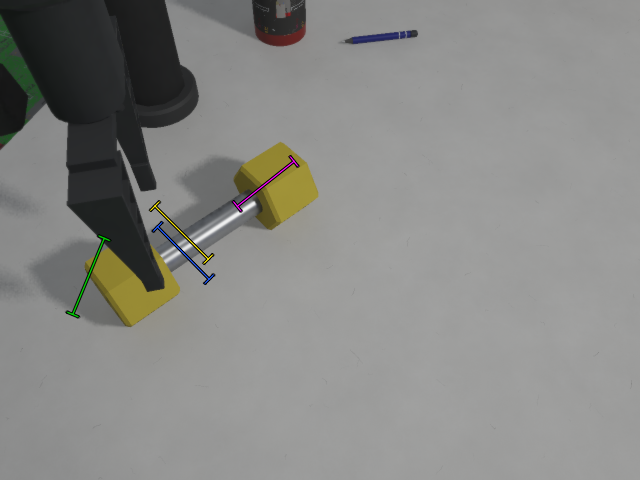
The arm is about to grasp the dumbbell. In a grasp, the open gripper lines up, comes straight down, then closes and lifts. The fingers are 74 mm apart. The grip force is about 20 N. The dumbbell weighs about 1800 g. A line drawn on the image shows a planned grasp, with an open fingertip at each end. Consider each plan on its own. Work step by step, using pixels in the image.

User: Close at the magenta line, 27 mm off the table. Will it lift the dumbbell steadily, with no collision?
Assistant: Open fingertips: (237, 206) and (293, 161)
Way in: a finger hits the dumbbell at (233, 204).
Answer: No.

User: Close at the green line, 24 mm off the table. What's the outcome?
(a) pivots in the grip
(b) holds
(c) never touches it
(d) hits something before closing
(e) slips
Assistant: Open fingertips: (72, 314) and (104, 238)
Way in: clear.
The fingers overlap it by 15 mm from their tips.
They meet a corner or a slope.
That's too steep for friction to hold.
Answer: e
